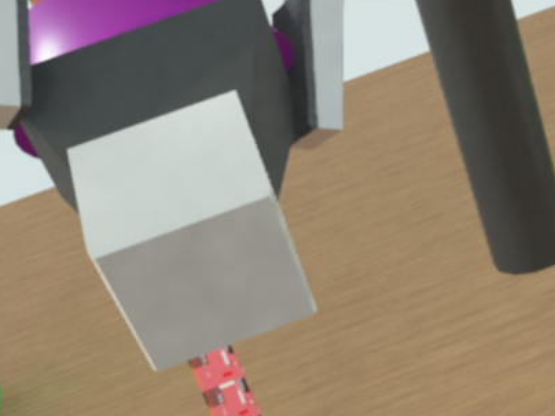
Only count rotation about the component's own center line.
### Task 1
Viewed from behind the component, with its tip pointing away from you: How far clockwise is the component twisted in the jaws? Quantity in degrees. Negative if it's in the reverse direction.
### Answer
30.9
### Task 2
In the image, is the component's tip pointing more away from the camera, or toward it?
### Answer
toward
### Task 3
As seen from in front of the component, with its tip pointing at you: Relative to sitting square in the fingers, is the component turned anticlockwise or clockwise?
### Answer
anticlockwise
